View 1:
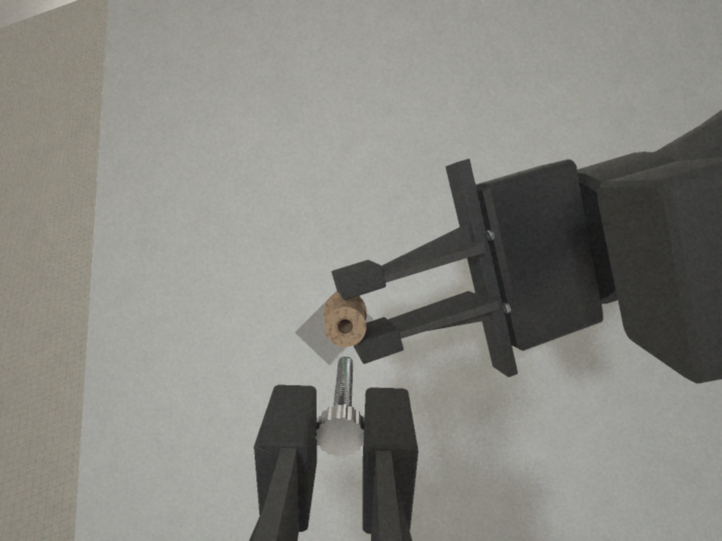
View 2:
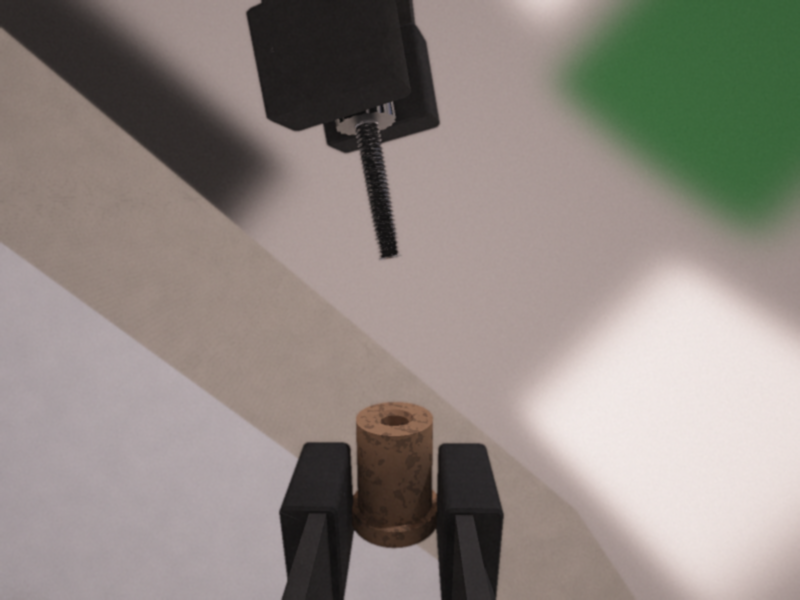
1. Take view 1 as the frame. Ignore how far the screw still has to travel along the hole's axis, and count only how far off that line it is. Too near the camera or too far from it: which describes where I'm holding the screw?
Too far from it.

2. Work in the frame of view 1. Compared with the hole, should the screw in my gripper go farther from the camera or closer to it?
It should go closer to the camera.

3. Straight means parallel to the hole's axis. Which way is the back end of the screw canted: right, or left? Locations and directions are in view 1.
It's canted left.

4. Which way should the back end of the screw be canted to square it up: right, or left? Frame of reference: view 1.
It should be canted right.

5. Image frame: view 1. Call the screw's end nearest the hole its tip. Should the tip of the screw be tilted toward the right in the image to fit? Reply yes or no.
no

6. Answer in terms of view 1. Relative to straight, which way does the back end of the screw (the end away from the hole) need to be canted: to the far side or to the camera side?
Camera side

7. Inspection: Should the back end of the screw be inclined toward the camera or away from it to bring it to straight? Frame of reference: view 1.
The back end should be inclined 11.2° toward the camera.
